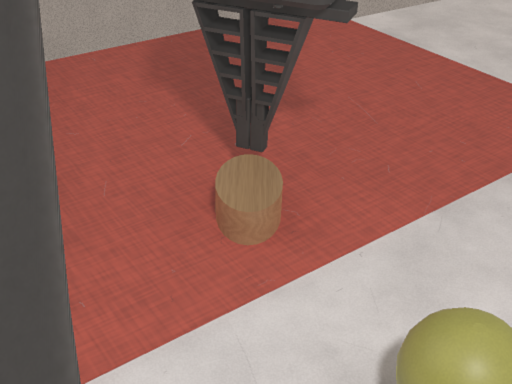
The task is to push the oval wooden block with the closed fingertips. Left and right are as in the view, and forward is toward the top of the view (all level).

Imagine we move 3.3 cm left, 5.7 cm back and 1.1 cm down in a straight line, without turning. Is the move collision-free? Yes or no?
No
